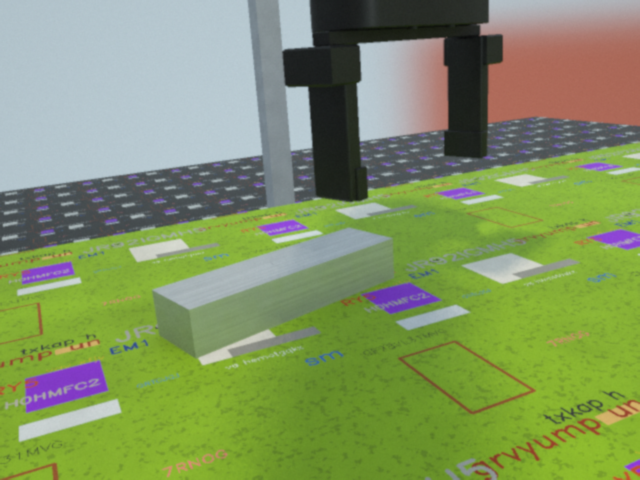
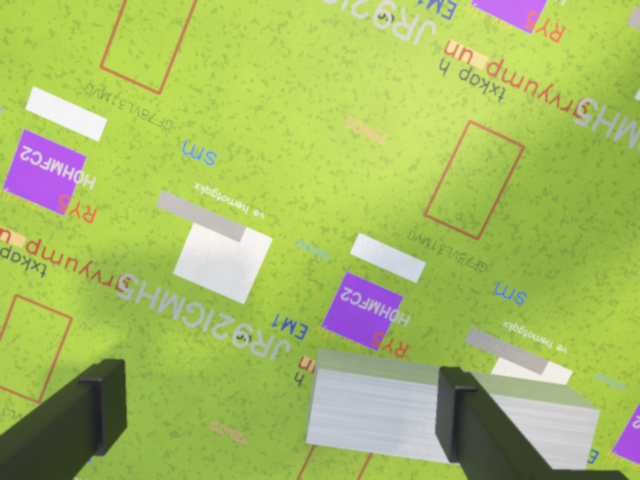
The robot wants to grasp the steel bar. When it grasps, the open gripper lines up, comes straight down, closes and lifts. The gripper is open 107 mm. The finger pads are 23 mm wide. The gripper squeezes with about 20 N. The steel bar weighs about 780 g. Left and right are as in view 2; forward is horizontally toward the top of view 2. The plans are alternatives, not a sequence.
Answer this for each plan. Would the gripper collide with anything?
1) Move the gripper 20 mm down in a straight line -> No.
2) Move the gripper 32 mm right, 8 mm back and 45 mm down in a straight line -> Yes.
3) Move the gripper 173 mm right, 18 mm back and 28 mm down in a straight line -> No.
